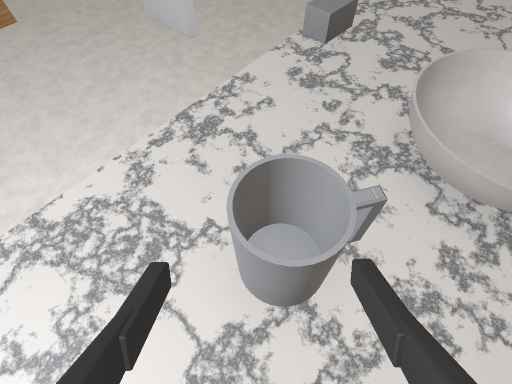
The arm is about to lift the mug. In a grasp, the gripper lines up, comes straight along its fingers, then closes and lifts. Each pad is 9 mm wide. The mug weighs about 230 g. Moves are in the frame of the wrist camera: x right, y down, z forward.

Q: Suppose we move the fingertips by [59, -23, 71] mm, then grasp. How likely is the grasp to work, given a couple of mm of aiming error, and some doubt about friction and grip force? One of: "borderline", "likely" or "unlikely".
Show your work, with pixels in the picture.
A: Open fingertips: [295, 206] and [406, 204]
Their height above the table: 89 mm
Way in: clear.
The fingers overlap it by 22 mm from their tips.
Width at the pads: 6 mm
Once gripped, the pads press on it about 5° from head-on.
Weight: about 230 g
Center of mass: [292, 239]
The pads can hold that.
Answer: likely

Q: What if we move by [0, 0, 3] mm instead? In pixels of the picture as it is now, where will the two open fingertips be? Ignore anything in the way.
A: [173, 271] and [348, 269]

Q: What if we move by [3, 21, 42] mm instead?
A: [199, 290] and [330, 288]

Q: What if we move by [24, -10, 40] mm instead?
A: [237, 233] and [371, 231]

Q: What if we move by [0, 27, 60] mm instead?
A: [199, 291] and [318, 289]

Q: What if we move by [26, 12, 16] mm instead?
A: [238, 290] and [396, 288]
